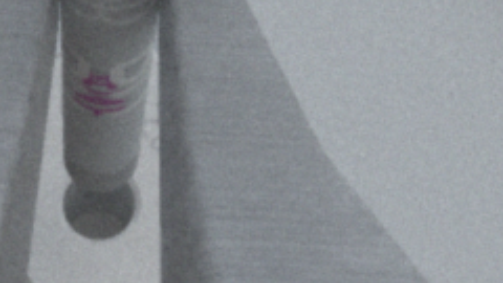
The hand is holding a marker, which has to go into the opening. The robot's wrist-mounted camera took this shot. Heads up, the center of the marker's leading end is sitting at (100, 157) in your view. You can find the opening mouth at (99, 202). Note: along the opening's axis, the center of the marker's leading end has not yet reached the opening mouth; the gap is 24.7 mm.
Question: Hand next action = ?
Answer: It's lined up and straight, so slide it straight in.
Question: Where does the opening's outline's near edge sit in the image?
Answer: (96, 238)
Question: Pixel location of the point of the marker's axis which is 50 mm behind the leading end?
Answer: (107, 36)
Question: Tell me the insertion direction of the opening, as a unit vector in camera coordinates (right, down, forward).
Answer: [-0.05, 0.45, 0.89]
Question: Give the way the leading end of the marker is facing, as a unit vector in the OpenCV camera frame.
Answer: [-0.05, 0.45, 0.89]
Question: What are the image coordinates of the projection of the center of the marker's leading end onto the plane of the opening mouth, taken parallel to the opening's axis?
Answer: (98, 201)
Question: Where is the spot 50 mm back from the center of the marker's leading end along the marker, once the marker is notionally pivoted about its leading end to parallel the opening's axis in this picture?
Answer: (107, 35)
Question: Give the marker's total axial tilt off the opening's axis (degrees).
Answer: 0°
